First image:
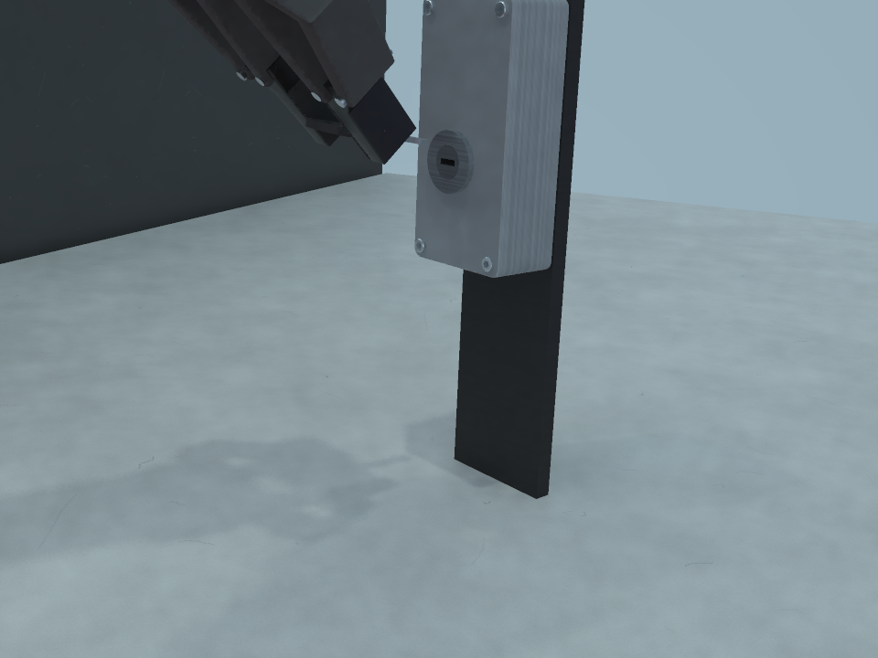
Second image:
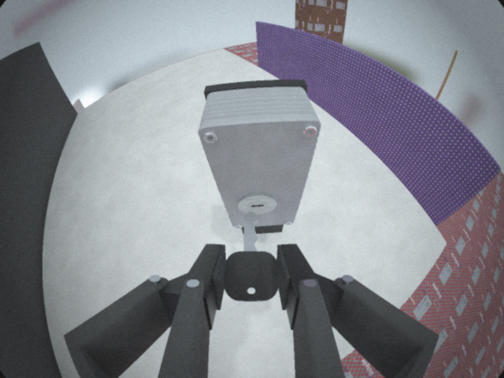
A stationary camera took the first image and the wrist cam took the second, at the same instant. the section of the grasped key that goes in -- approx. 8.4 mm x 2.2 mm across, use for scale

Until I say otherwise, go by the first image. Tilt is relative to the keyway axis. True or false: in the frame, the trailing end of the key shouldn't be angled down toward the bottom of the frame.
False

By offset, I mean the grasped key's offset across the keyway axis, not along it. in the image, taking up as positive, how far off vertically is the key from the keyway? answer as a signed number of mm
+9 mm

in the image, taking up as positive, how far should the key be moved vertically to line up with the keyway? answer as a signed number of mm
-9 mm

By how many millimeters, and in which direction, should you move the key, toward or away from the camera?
3 mm toward the camera
